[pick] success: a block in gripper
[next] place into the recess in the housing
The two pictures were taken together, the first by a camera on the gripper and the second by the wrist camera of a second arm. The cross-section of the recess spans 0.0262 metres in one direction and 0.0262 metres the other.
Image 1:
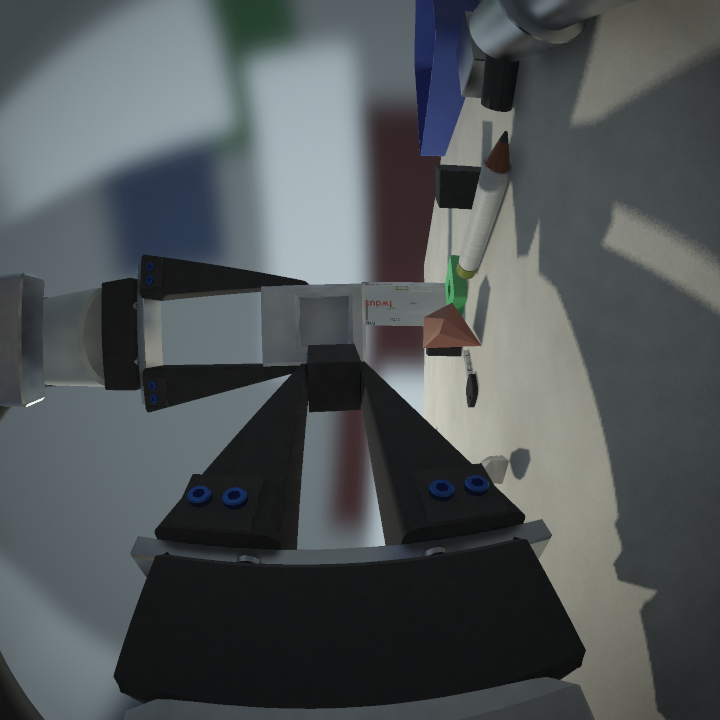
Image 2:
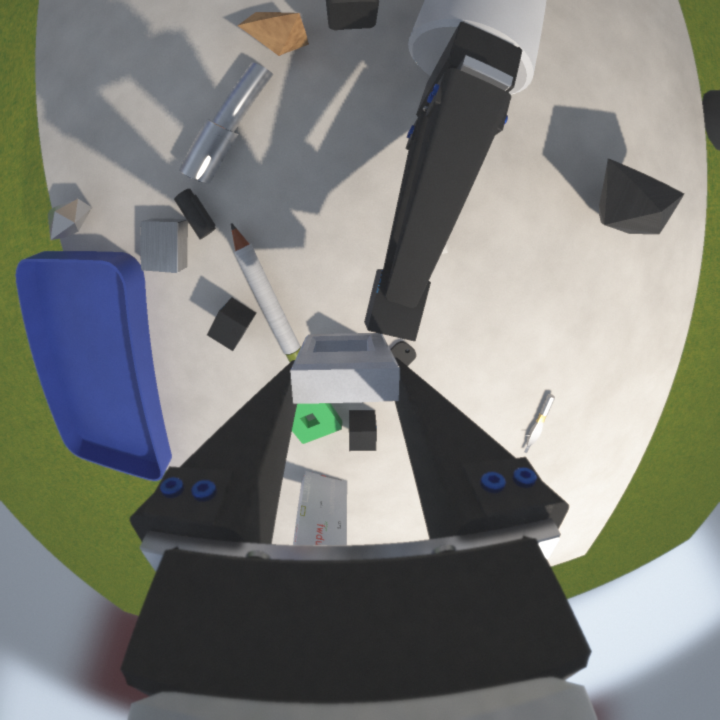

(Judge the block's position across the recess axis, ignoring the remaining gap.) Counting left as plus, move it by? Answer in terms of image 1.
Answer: 4.1 mm
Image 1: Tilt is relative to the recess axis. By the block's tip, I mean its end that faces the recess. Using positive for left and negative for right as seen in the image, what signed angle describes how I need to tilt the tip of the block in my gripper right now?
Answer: -2°
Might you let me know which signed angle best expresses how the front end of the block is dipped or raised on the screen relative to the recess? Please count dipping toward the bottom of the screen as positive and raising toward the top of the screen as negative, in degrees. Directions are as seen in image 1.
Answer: -14°
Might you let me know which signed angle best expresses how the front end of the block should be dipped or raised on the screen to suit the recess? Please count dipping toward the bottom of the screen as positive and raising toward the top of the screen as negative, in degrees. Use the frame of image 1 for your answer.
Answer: +14°
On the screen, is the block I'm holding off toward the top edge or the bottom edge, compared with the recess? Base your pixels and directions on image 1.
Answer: bottom
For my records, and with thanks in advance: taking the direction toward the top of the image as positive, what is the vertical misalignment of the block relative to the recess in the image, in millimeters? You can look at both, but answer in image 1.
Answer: -22.8 mm
